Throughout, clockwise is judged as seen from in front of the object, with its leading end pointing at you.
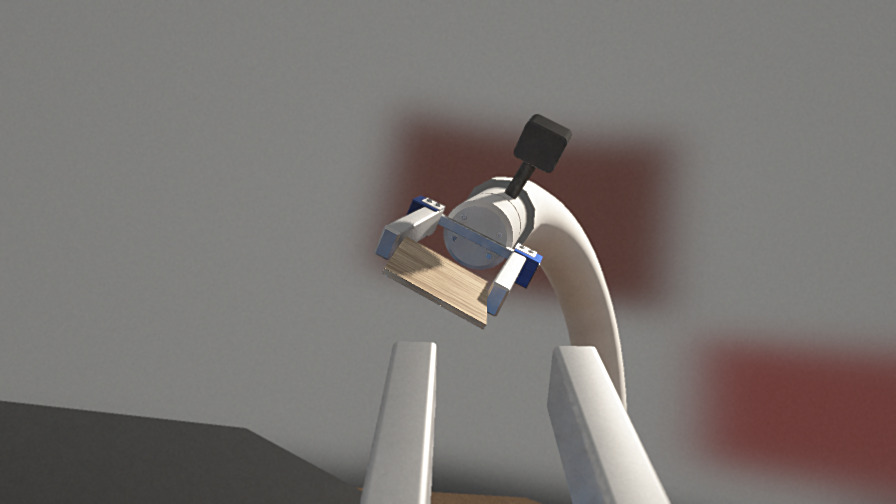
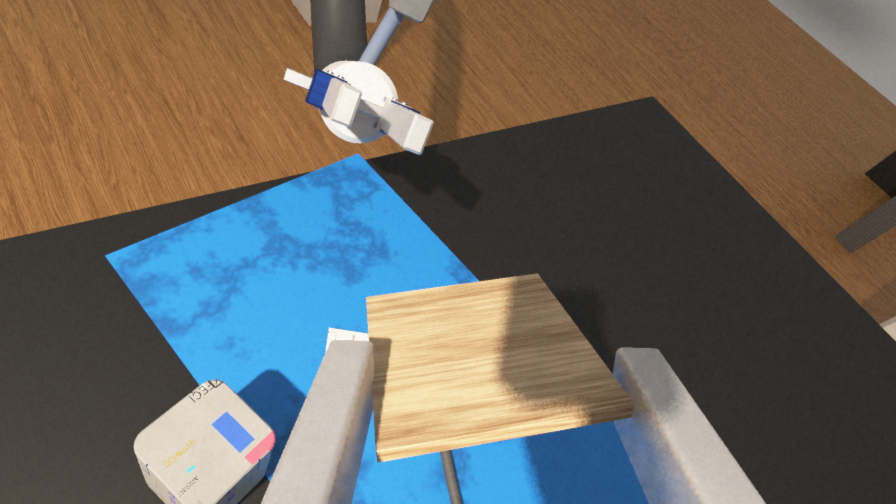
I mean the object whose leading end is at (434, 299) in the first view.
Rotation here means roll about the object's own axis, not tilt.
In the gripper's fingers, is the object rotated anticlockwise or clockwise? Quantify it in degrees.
clockwise, 5°
